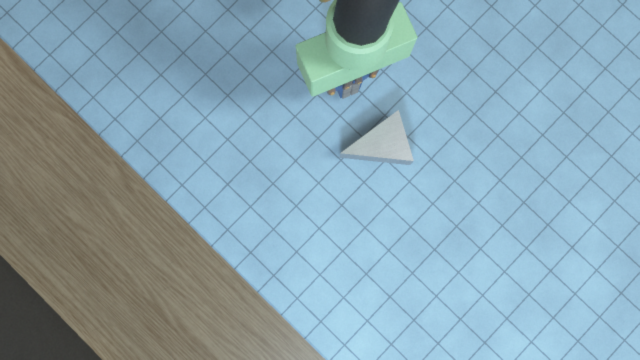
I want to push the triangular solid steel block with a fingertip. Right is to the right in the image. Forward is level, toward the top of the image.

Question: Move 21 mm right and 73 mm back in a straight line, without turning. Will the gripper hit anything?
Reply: Yes
